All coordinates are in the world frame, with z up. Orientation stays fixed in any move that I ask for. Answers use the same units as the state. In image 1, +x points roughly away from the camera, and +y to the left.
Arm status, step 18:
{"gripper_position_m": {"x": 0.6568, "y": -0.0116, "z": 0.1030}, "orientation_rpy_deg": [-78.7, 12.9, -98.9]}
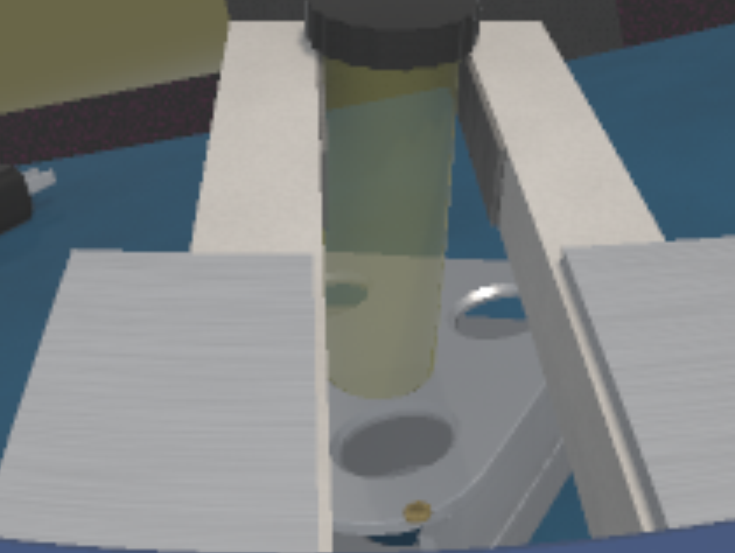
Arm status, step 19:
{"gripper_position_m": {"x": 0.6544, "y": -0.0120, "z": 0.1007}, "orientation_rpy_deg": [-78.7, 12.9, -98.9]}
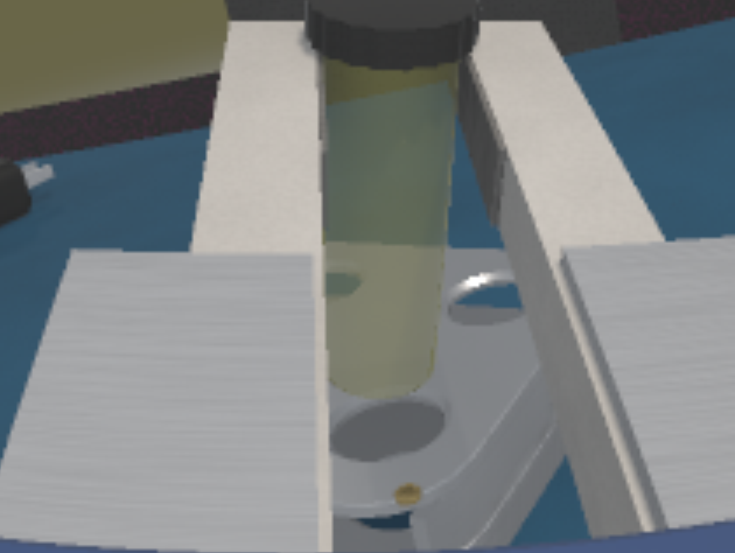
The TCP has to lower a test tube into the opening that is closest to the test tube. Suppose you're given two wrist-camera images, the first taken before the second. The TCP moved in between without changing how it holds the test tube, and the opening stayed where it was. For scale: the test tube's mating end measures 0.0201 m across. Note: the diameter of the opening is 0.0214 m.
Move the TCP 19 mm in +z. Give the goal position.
{"x": 0.6544, "y": -0.0120, "z": 0.1197}
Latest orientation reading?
[-78.7, 12.9, -98.9]
